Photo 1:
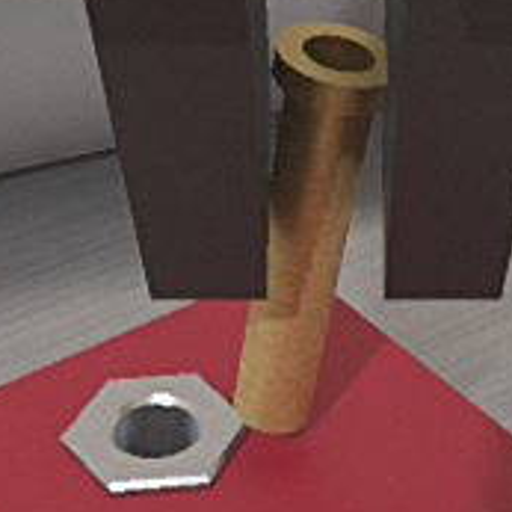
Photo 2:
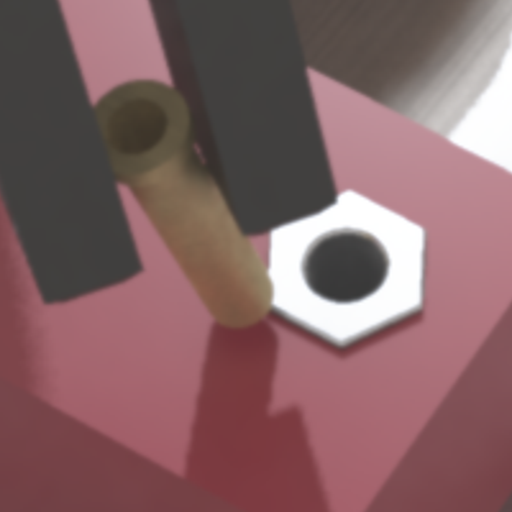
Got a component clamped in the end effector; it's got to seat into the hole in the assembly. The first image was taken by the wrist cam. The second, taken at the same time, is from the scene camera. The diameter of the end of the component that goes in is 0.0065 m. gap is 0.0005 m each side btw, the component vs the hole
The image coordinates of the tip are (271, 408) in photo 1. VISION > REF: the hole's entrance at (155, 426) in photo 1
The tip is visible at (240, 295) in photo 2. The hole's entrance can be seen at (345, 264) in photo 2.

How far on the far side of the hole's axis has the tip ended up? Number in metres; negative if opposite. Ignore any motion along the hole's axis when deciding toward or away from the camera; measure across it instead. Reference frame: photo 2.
-0.0024
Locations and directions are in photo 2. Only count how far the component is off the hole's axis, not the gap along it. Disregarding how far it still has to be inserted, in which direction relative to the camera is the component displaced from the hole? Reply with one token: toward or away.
toward
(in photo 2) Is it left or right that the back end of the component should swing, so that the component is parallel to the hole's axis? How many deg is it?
Right, 10 degrees
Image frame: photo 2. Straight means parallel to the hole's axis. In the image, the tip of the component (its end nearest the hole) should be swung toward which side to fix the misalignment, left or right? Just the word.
left
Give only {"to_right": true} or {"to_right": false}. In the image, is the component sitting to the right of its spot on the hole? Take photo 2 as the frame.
{"to_right": false}
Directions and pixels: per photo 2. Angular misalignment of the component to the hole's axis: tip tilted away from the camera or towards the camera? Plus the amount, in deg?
Away, 3 degrees
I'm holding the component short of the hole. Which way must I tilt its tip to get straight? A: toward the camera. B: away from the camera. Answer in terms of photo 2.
A
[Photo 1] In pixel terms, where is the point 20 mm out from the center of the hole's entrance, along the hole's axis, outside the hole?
(128, 216)
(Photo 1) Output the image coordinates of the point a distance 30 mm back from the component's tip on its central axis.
(337, 63)
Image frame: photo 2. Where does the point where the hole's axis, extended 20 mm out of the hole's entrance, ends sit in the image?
(328, 141)
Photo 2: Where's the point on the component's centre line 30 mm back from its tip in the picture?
(139, 131)
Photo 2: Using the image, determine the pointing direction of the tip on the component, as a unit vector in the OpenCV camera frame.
[0.16, 0.35, 0.92]
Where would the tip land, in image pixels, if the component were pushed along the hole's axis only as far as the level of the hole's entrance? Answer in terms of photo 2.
(242, 304)
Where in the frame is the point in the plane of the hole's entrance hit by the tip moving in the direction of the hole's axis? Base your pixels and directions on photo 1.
(272, 423)
